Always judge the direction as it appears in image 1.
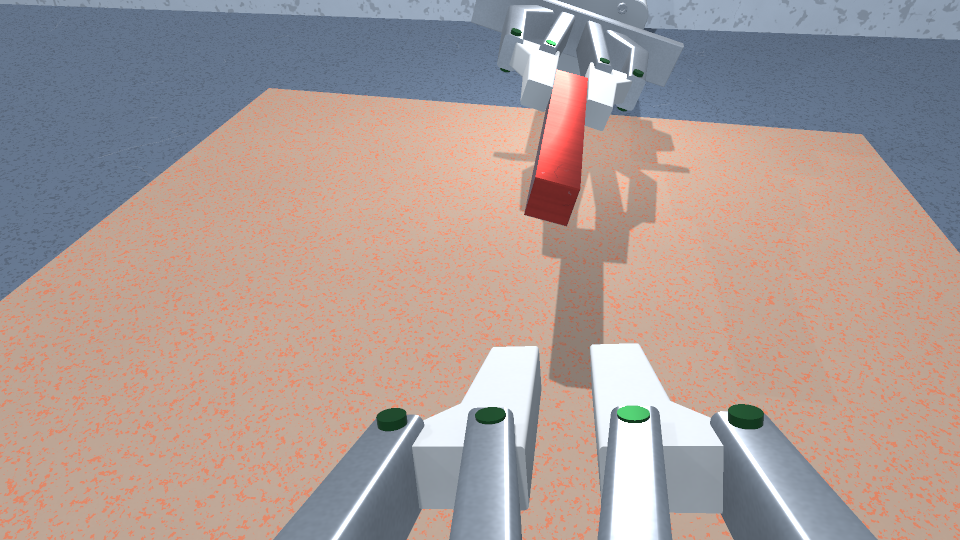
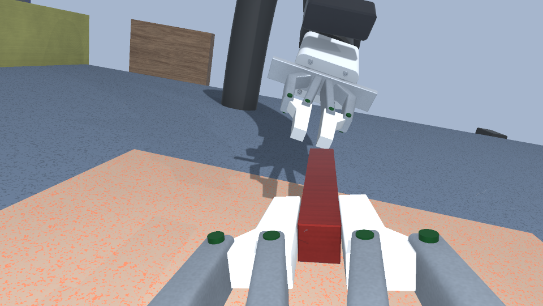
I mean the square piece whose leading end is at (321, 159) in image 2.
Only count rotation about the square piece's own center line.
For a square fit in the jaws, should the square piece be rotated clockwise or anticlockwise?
Clockwise
